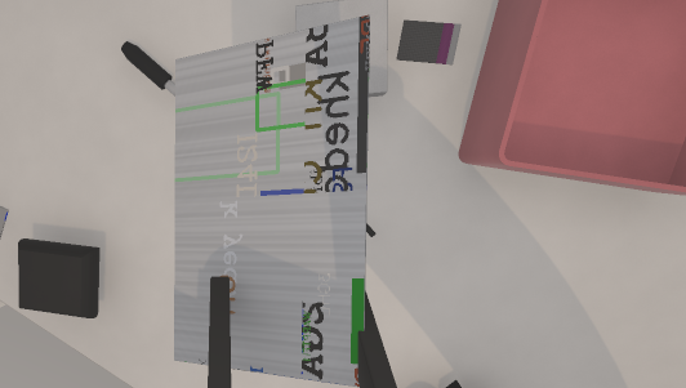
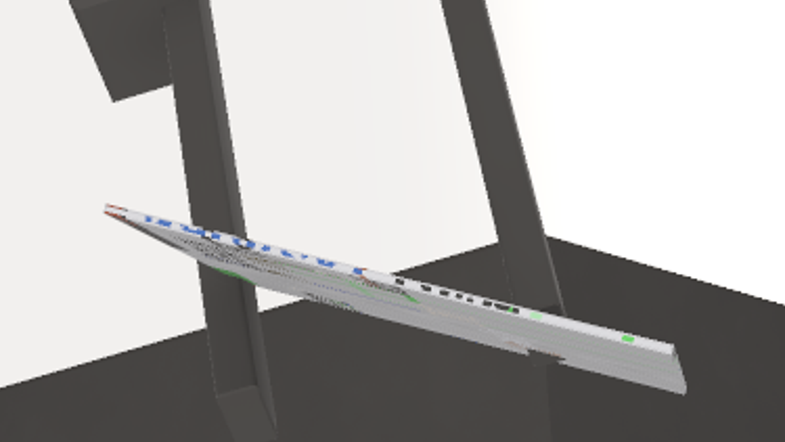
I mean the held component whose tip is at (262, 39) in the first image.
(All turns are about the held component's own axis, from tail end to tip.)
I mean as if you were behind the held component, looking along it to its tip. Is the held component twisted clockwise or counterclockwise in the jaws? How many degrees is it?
counterclockwise, 30°
